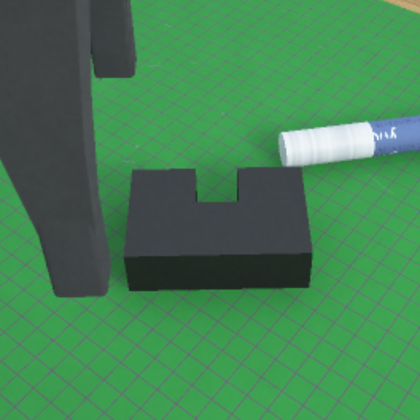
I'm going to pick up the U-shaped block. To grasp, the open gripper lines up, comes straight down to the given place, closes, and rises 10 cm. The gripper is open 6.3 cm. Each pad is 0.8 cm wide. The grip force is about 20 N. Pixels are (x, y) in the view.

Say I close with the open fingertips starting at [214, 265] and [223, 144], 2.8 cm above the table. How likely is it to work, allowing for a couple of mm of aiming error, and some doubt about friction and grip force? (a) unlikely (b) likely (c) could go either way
a
